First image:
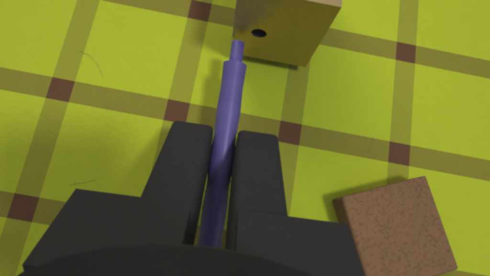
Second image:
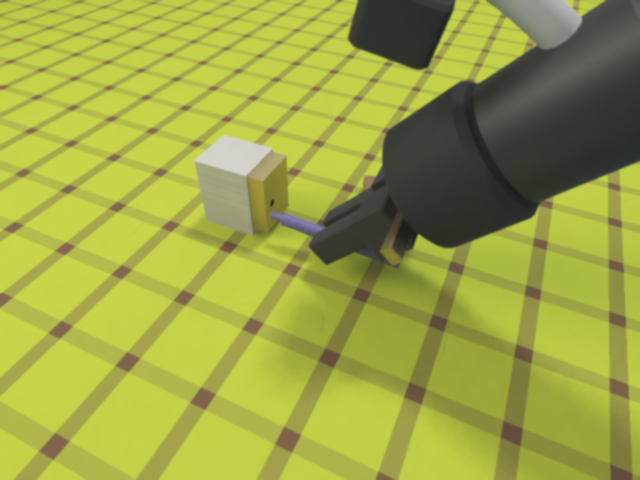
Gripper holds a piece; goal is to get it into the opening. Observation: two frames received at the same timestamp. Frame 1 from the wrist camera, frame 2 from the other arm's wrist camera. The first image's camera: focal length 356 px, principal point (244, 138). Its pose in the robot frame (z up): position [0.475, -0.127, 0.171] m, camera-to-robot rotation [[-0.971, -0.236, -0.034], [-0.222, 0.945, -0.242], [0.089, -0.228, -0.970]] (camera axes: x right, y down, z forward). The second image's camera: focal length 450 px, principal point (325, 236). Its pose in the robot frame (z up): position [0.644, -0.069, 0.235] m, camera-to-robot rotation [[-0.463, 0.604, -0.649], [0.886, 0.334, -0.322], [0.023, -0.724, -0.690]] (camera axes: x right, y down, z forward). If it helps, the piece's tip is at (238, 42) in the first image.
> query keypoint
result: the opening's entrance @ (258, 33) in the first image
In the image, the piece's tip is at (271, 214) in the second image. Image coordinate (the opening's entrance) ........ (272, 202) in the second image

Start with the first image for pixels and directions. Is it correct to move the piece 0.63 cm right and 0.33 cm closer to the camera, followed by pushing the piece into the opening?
No. Swing the piece's back end 6 deg closer to the camera, pivoting on its tip. Then make that move, and push it straight in.
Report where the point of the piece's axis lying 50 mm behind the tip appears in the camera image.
(216, 192)
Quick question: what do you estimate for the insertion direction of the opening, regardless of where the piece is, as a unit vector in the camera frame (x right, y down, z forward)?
[0.15, -0.96, 0.24]
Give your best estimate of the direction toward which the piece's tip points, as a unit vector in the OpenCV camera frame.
[0.13, -0.98, 0.14]
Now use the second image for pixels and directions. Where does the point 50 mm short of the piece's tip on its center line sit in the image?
(351, 244)
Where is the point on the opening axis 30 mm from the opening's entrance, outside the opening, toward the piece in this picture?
(318, 217)
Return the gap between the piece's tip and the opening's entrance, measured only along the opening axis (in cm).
0.28 cm
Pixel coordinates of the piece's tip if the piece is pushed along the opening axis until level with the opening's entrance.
(267, 213)
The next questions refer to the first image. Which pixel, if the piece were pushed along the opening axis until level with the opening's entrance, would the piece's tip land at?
(239, 35)
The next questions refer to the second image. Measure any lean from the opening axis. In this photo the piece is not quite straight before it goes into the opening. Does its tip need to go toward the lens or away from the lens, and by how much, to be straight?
Away from the lens, 5°
